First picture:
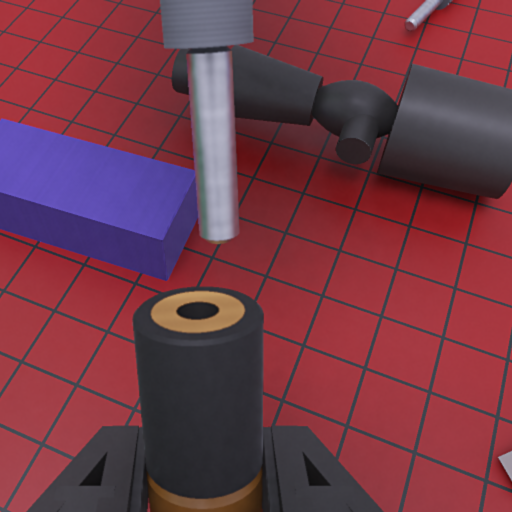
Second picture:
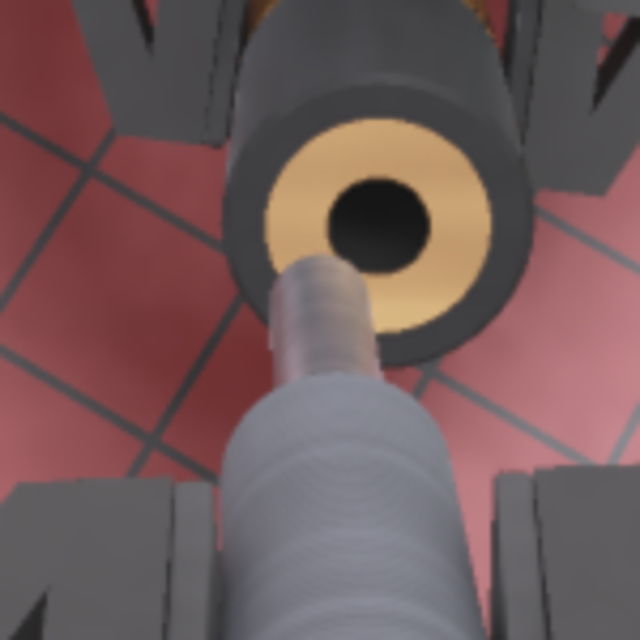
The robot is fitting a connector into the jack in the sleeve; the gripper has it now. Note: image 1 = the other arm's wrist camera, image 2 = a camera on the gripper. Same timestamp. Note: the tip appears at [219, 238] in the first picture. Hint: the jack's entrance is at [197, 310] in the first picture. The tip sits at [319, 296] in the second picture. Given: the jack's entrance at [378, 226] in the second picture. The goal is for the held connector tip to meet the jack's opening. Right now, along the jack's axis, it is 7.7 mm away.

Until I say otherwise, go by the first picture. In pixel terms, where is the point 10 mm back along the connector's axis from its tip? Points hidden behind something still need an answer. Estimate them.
[213, 137]

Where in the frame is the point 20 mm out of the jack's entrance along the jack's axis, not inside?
[189, 112]

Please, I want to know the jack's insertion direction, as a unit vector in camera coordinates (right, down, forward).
[0.03, 0.92, 0.40]

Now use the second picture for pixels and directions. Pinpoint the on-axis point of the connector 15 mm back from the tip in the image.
[333, 445]

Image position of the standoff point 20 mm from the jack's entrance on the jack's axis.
[389, 420]

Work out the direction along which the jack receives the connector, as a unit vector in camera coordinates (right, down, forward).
[-0.03, -0.22, 0.98]

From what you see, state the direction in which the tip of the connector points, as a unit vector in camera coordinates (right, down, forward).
[-0.06, -0.19, 0.98]

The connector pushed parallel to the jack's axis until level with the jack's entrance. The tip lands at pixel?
[320, 230]

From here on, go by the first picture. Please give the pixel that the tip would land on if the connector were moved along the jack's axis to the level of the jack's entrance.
[221, 307]

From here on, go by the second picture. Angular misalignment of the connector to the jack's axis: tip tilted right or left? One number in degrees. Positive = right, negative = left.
-2.1

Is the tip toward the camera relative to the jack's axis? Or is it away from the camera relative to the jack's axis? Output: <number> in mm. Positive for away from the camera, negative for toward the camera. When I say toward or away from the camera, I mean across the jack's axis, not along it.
0.1

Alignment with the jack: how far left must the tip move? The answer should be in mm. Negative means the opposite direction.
-2.5

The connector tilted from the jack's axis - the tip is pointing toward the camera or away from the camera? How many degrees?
1.7° away
